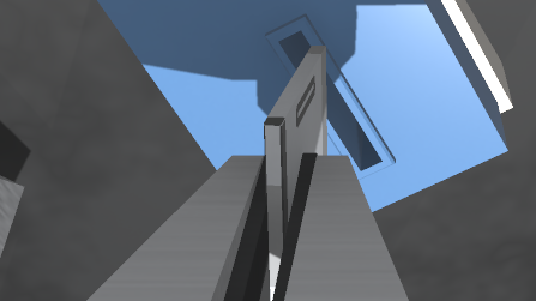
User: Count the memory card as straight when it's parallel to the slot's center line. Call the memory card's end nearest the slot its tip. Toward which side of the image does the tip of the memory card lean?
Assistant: Right
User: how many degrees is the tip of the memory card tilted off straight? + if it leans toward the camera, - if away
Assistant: -8°
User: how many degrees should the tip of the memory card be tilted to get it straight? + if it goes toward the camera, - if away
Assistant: +8°
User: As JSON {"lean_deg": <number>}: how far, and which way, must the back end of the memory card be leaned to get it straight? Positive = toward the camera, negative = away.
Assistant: {"lean_deg": -8}
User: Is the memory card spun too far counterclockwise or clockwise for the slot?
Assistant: Clockwise
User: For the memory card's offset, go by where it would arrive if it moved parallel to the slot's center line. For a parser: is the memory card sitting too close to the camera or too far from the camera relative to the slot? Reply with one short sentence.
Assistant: It is too far from the camera.
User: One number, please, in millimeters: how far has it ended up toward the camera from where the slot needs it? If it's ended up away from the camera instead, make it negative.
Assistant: -1.1 mm
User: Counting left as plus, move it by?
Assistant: -1.3 mm
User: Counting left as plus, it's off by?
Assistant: 1.3 mm
